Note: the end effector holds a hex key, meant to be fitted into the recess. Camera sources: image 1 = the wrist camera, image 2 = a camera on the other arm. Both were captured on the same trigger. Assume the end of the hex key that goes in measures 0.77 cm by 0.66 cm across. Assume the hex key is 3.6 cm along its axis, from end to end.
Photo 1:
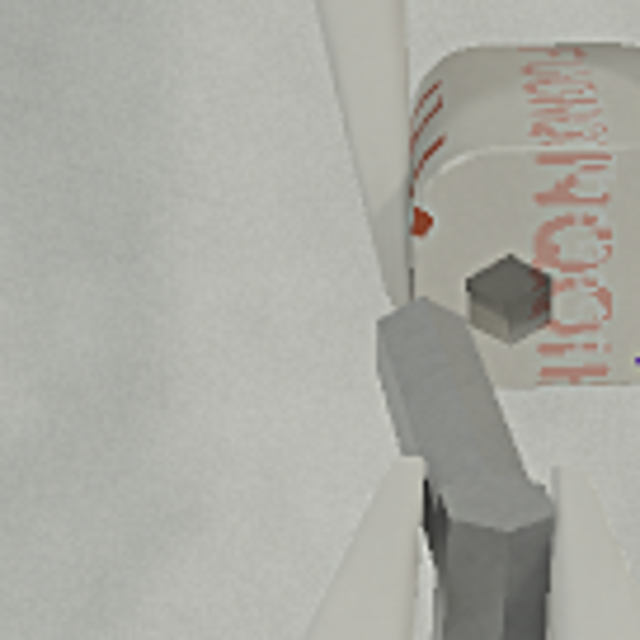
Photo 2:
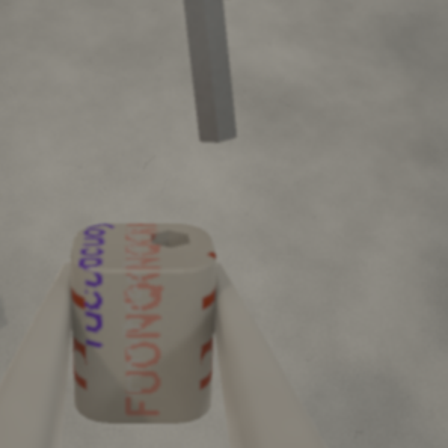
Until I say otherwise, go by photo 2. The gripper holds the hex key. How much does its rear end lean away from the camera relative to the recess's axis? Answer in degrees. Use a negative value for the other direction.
1
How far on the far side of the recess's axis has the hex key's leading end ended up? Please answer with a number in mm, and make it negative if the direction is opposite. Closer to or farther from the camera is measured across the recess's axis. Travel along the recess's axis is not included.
-5
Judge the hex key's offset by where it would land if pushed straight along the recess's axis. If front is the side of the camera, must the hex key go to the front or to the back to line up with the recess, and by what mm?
To the back, 5 mm.
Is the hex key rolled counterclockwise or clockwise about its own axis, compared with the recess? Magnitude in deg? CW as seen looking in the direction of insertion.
clockwise, 4°
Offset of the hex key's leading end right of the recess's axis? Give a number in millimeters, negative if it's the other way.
8
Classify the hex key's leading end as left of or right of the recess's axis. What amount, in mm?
right, 8 mm
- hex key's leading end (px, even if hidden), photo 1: (419, 339)
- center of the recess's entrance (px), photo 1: (510, 300)
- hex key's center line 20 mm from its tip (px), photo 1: (462, 464)
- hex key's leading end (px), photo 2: (217, 138)
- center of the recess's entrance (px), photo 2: (170, 238)
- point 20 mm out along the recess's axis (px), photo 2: (171, 139)
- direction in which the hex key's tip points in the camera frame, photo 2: [0.13, 0.96, 0.24]
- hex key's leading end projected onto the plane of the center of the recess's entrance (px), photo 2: (214, 252)
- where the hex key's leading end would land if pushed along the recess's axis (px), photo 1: (416, 235)
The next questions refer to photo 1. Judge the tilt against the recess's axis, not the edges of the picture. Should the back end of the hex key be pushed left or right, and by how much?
Left, 7°
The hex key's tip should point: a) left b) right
b
